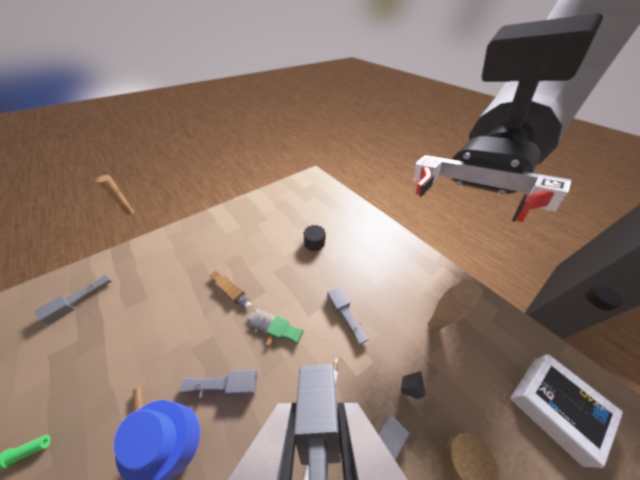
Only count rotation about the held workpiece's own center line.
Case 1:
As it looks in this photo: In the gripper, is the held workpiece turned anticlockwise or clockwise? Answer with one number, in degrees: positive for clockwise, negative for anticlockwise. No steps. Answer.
-6
